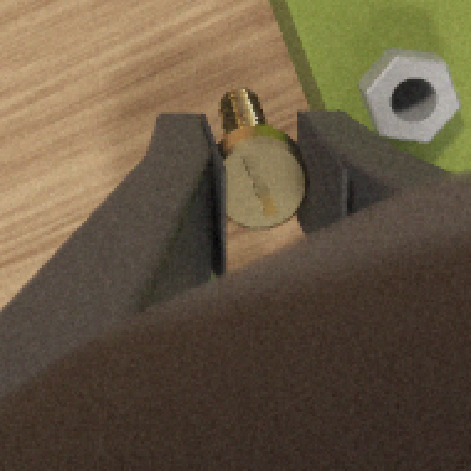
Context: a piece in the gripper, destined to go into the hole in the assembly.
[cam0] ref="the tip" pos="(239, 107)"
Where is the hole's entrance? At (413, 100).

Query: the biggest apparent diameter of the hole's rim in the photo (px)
48 px

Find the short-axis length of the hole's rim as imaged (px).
44 px

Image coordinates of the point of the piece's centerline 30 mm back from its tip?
(260, 185)

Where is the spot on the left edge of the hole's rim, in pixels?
(390, 100)

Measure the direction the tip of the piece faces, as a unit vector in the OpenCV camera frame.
[0.04, -0.27, 0.96]

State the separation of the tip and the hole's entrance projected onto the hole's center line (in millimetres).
4.5 mm

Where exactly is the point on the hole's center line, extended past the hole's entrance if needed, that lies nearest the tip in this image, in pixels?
(421, 108)

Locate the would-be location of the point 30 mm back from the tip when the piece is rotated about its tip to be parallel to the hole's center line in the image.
(267, 176)

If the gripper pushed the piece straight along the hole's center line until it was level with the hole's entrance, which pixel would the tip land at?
(236, 99)

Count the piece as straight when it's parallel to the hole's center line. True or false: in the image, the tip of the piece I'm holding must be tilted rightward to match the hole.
False

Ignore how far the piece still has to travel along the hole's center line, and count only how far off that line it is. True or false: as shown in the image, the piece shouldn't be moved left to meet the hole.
True

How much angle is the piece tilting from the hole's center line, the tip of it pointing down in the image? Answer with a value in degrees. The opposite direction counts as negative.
-2

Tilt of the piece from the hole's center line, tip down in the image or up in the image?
up
